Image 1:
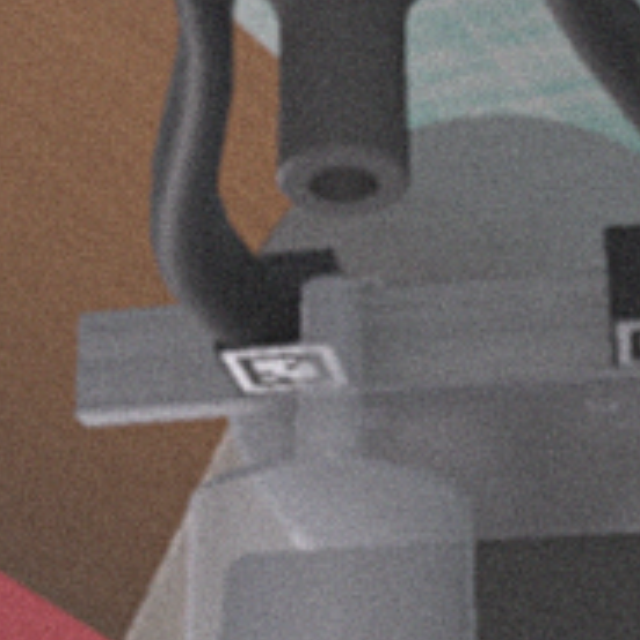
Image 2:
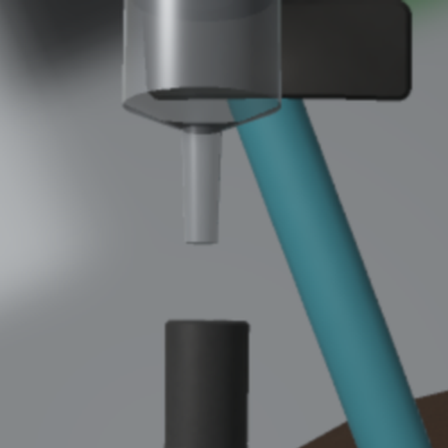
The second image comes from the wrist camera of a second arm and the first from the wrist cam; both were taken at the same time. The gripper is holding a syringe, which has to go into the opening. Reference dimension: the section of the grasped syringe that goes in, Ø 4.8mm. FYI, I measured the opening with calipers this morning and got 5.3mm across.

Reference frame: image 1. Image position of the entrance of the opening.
[343, 185]
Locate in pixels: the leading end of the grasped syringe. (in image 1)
[331, 289]
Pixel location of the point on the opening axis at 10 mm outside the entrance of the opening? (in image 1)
[344, 304]
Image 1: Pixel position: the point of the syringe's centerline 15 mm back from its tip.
[331, 485]
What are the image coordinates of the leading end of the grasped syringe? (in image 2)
[201, 243]
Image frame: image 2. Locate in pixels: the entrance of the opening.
[207, 320]
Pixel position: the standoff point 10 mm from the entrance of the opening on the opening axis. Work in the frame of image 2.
[208, 235]
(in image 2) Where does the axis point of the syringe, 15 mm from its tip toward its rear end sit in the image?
[201, 119]
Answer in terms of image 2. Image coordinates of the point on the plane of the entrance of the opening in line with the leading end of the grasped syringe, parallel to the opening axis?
[200, 320]
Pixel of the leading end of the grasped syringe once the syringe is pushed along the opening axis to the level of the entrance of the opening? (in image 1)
[330, 179]
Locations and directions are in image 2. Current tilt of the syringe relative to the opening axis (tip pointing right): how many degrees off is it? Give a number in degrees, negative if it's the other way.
0
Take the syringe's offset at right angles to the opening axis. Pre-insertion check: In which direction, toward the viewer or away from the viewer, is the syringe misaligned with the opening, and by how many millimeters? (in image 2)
Away from the viewer, 1 mm
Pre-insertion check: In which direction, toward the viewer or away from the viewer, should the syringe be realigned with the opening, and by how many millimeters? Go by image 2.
Toward the viewer, 1 mm
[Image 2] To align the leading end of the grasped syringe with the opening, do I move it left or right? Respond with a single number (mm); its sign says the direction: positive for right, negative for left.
1
